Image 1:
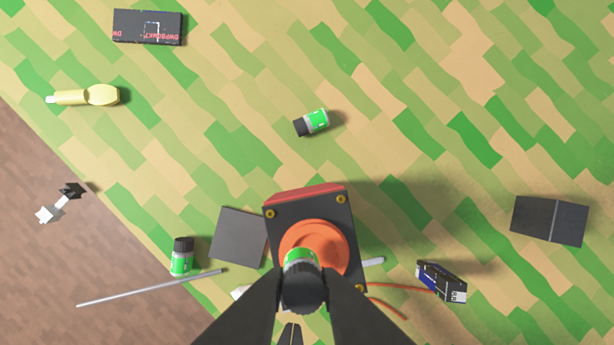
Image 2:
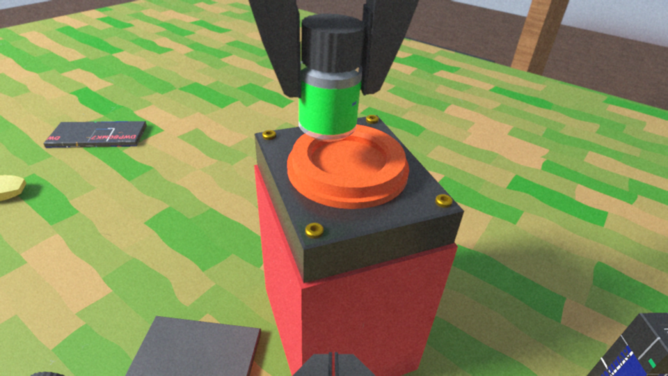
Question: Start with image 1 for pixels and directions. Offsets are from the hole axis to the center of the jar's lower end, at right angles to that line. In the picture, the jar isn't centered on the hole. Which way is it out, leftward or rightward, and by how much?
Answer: Leftward, 9 mm
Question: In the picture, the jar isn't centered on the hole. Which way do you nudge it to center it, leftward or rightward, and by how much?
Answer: Rightward, 9 mm
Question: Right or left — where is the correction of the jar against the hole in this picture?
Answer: Right
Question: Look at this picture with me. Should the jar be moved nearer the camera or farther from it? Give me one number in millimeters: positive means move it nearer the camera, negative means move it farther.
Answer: -1 mm
